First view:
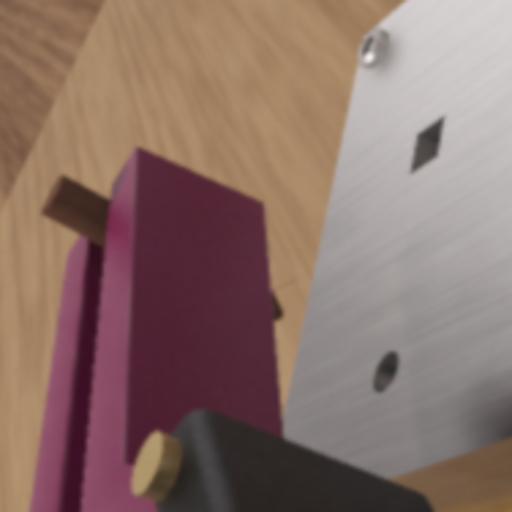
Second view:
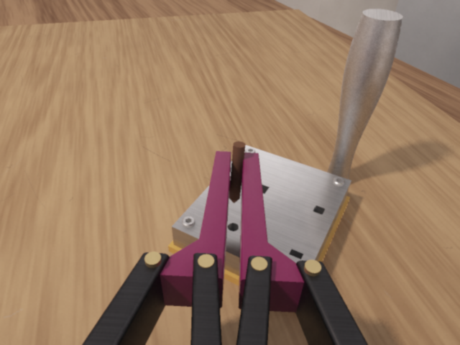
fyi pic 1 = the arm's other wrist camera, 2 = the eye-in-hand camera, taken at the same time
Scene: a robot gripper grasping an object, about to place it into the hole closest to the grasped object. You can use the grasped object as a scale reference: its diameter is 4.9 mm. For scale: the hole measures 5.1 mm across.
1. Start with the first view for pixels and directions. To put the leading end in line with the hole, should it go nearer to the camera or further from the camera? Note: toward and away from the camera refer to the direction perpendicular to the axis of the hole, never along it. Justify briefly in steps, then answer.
The first view: leading end at (281, 316), hole at (385, 371)
The second view: leading end at (233, 202), hole at (233, 227)
Let g be the gap along the axis, d the offset away from the first view's camera, and s the offset downward in the first view
s ≈ -1.2 mm
In the first view it looks 12.7 mm out along the axis: 0.9 g + 0.44 d = 12.7
In the second view it looks -0.2 mm across the axis (right is positive): -0.61 d - 0.8 s = -0.2
Solving: g = 13.2 mm, d = 1.9 mm
So: Nearer

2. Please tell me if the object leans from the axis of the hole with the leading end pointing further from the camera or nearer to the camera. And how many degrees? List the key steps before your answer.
If it were straight, the object would be seen about 68° from end-on
It's seen about 71° from end-on
Its rear end leans 71 - 68 = 3° further from the camera, so its leading end points nearer to the camera
So: Nearer, 3 degrees
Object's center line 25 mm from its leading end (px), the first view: (84, 211)
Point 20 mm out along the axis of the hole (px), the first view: (229, 306)
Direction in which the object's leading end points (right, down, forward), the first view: [0.86, 0.46, 0.21]
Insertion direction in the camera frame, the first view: [0.89, 0.38, 0.26]
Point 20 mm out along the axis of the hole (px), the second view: (234, 194)
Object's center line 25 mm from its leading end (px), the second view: (238, 153)
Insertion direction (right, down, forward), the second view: [-0.03, 0.77, 0.64]
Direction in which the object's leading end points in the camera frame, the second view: [-0.07, 0.82, 0.57]
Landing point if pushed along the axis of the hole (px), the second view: (232, 223)
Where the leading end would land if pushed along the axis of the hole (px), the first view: (383, 359)

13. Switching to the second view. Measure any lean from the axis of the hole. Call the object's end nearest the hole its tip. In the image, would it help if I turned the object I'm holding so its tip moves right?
Yes

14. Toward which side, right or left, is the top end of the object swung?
right

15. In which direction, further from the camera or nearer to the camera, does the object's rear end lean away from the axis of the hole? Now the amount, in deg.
Further, 5 degrees

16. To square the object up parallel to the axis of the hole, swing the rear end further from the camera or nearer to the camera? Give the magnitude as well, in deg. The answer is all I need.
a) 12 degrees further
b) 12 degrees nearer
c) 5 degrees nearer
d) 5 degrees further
c
